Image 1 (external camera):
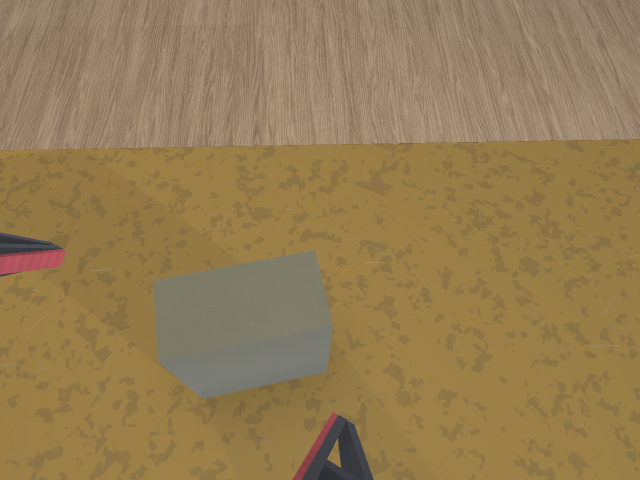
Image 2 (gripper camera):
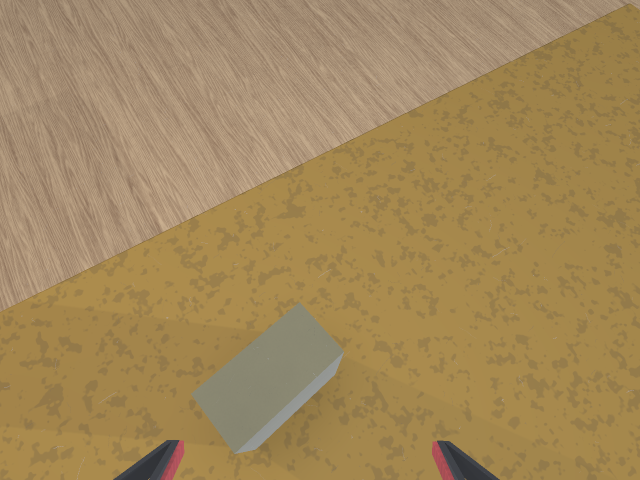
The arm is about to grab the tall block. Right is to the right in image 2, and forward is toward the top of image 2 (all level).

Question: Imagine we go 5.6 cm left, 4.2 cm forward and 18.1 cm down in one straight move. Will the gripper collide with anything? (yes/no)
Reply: yes
